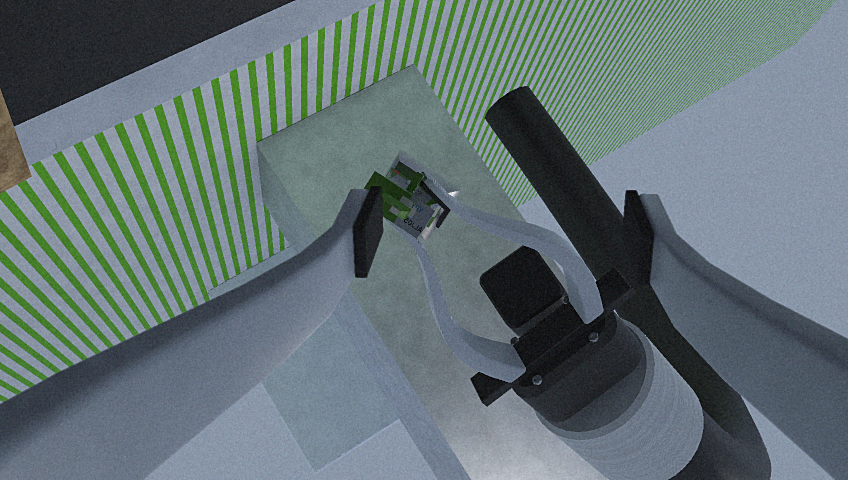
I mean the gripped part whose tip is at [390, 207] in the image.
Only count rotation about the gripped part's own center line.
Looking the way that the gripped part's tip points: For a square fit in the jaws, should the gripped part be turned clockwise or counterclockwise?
counterclockwise
